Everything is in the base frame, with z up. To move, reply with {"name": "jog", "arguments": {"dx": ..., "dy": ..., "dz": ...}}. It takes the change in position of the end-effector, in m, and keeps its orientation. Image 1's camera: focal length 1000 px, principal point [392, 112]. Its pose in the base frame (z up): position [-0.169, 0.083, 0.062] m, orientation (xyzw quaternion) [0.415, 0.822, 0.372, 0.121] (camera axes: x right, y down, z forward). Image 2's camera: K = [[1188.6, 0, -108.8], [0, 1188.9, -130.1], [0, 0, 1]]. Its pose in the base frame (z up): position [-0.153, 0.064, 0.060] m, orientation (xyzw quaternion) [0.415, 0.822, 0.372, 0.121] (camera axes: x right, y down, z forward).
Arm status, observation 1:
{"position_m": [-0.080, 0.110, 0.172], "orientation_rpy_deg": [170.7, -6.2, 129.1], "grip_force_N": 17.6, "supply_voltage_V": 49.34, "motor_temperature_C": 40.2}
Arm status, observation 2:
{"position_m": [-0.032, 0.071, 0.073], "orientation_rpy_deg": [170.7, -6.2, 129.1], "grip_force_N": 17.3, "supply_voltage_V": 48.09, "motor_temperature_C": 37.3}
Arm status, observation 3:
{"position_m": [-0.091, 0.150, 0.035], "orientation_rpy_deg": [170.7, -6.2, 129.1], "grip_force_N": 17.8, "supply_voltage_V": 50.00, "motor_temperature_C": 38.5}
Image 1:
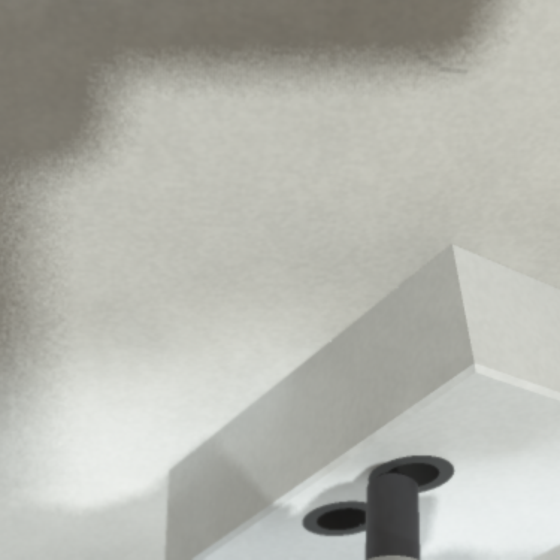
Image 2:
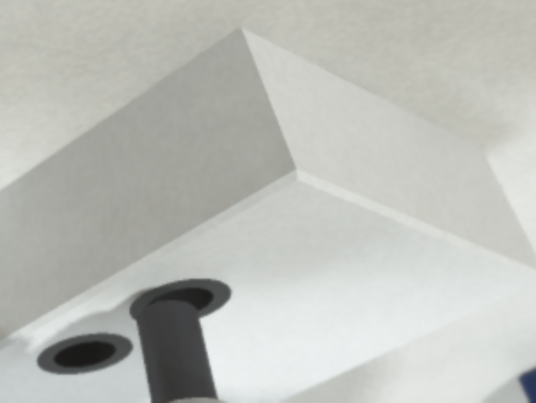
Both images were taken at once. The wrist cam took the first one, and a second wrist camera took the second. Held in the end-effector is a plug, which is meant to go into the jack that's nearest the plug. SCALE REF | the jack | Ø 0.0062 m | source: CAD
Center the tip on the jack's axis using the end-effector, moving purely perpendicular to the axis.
{"name": "jog", "arguments": {"dx": 0.001, "dy": 0.003, "dz": 0.000}}
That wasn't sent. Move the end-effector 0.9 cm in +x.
{"name": "jog", "arguments": {"dx": 0.009, "dy": 0.000, "dz": 0.000}}
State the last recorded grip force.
17.8 N
